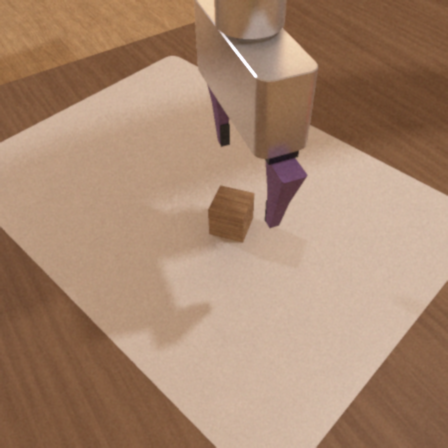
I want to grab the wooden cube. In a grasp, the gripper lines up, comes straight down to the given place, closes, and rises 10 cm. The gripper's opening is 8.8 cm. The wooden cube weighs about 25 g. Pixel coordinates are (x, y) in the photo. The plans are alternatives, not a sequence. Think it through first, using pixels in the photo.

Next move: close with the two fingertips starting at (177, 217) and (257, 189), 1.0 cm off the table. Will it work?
Way in: clear.
The fingers overlap it by 2.4 cm from their tips.
They only catch its edge, so the first finger pushes it aside.
Answer: No.

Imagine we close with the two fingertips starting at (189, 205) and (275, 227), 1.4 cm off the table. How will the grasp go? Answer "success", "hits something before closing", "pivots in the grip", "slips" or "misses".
Way in: clear.
The fingers overlap it by 2.0 cm from their tips.
Width at the pads: 3.4 cm
Once gripped, the pads press on it head-on.
Weight: about 25 g
Center of mass: (231, 213), 0.0 cm horizontally from the middle of where it's gripped
The pads can hold that.
Answer: success

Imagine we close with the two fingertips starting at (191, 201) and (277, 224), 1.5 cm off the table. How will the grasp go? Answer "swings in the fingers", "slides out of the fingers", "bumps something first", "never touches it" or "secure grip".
Way in: clear.
The fingers overlap it by 1.9 cm from their tips.
Width at the pads: 3.4 cm
Once gripped, the pads press on it head-on.
Weight: about 25 g
Center of mass: (231, 213), 0.4 cm horizontally from the middle of where it's gripped
The pads can hold that.
Answer: secure grip
